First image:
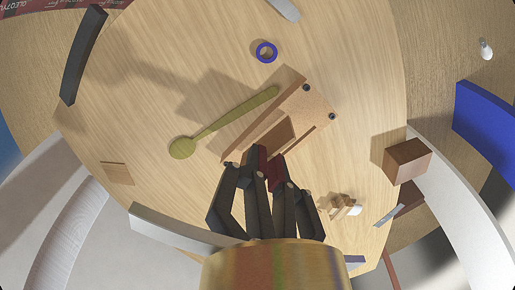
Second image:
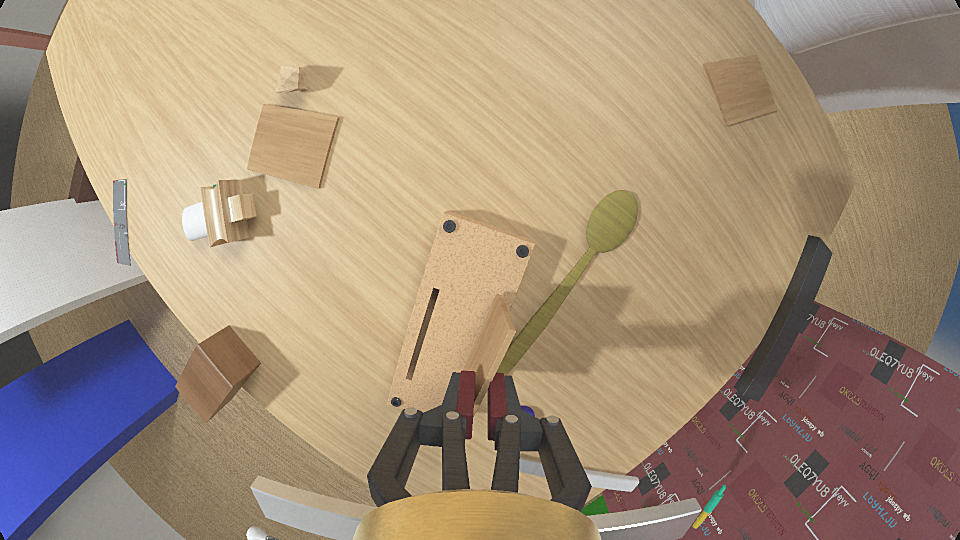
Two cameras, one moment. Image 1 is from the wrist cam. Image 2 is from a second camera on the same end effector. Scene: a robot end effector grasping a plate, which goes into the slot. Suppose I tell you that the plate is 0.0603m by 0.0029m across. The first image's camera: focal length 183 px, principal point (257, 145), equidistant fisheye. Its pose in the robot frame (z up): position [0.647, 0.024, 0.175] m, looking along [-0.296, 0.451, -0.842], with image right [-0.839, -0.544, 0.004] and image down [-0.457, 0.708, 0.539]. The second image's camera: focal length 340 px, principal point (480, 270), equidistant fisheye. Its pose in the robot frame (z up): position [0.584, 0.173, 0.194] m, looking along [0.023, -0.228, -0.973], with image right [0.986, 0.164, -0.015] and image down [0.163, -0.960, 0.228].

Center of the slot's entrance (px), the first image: (293, 145)
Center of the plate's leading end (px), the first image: (265, 136)
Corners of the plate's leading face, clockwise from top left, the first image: (242, 153), (288, 114), (290, 117), (244, 154)
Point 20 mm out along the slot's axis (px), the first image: (296, 157)
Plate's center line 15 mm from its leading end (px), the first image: (264, 143)
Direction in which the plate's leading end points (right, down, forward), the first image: [0.06, -0.48, 0.87]
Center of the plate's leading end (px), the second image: (477, 342)
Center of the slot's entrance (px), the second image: (421, 337)
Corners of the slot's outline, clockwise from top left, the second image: (433, 287), (439, 289), (411, 380), (405, 378)
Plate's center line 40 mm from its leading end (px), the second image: (483, 382)
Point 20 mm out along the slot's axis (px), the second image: (414, 353)
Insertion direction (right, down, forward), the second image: [0.02, -0.23, 0.97]
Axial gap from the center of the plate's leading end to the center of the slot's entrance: 3.8 mm
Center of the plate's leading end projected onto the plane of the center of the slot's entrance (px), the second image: (477, 339)
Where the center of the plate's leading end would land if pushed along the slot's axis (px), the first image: (265, 134)
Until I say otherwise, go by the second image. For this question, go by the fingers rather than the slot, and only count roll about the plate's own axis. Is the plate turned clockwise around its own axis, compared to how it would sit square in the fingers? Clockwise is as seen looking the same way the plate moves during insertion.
Yes
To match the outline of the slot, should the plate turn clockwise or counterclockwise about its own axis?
Counterclockwise
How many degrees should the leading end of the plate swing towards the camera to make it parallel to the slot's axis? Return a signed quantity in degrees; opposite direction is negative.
-1
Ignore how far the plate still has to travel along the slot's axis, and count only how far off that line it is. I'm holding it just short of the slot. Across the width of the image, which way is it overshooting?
To the right.
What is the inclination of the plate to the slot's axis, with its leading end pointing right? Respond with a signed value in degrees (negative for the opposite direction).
-5
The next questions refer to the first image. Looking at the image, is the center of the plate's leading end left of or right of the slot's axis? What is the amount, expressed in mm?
Left, 25.2 mm
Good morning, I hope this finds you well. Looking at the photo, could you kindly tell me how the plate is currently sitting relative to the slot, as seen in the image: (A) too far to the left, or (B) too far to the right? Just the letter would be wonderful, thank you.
A
